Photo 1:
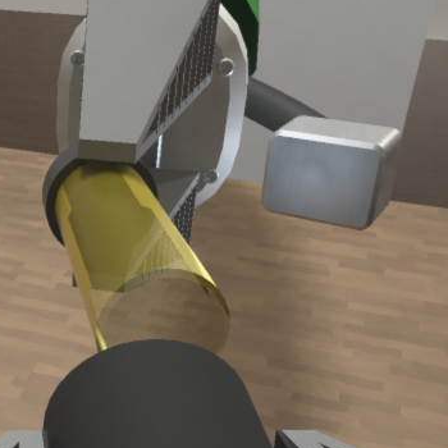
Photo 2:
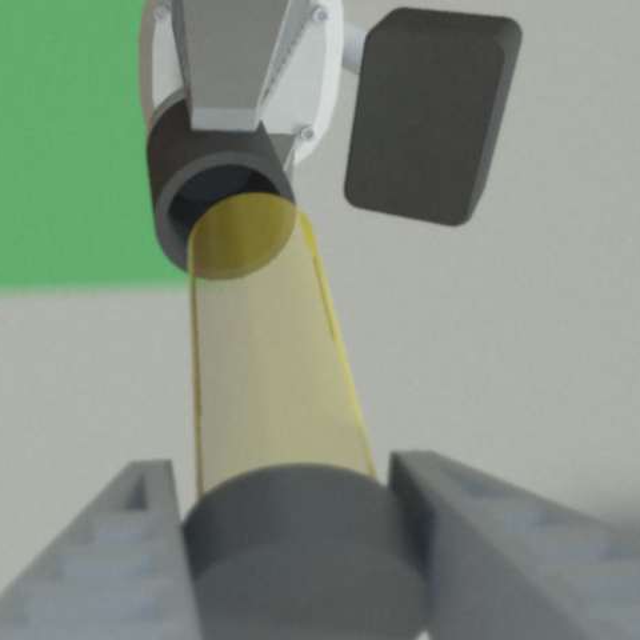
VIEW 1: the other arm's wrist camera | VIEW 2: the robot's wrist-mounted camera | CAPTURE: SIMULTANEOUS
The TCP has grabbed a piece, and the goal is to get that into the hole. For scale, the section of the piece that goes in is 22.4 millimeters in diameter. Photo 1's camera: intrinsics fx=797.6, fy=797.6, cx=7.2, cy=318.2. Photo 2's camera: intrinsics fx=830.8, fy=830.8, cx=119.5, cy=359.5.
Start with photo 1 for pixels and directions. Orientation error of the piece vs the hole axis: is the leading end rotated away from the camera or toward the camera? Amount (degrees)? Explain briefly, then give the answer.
Leading end at (164, 333)
50 mm back along its center line: (113, 228)
If it were straight, that would be at (125, 213)
The difference has a component of 10.3 px away from the camera
At about 4.15 px/mm, that's 10.3 / 4.15 = 2.5 mm
Its back end leans asin(2.5 / 50) = 3° that way, so its leading end points toward the camera
=> Toward, 3°
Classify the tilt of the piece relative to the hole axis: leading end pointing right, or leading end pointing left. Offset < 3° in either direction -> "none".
Right
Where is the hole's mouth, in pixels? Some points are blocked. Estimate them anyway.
(146, 426)
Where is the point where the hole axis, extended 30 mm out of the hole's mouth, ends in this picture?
(120, 318)
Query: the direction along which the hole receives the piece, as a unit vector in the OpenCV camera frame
[0.00, 0.51, -0.86]
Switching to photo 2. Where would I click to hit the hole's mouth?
(225, 219)
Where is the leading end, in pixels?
(250, 246)
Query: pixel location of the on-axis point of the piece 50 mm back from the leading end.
(279, 448)
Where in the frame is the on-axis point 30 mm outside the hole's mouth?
(246, 297)
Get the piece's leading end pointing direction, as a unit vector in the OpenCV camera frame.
[0.04, -0.64, 0.77]
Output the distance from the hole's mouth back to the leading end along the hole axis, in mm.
22.7 mm
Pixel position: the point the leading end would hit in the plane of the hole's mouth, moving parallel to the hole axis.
(233, 191)
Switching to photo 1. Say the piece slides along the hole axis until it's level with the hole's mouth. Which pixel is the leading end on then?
(191, 418)
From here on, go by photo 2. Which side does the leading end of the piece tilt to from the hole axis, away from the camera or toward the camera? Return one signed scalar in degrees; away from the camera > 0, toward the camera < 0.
-2
